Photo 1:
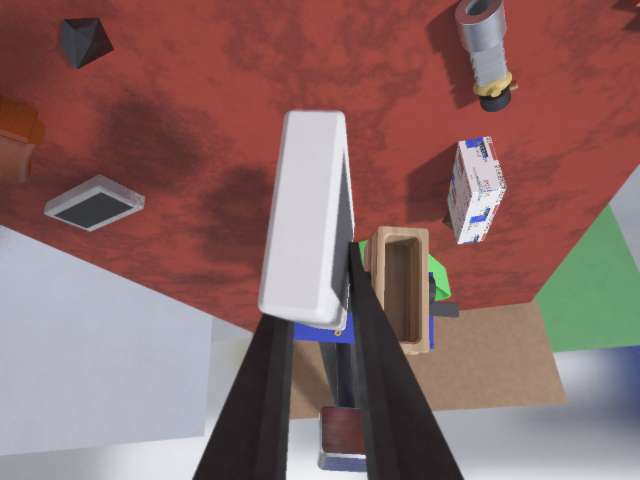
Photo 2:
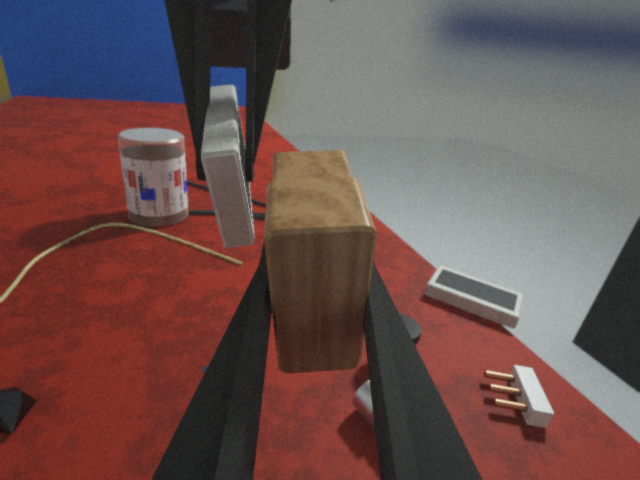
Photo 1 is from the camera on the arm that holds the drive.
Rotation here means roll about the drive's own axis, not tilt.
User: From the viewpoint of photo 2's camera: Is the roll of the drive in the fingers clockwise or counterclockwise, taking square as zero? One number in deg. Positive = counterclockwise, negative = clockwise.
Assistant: 7
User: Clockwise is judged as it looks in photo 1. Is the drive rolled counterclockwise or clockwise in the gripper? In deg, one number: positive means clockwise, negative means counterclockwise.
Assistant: 7
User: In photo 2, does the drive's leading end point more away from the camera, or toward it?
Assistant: toward
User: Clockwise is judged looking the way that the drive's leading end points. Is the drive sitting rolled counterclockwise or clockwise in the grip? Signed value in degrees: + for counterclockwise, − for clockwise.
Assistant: -7
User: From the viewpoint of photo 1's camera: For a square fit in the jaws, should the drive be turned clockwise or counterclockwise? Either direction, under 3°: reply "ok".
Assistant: counterclockwise
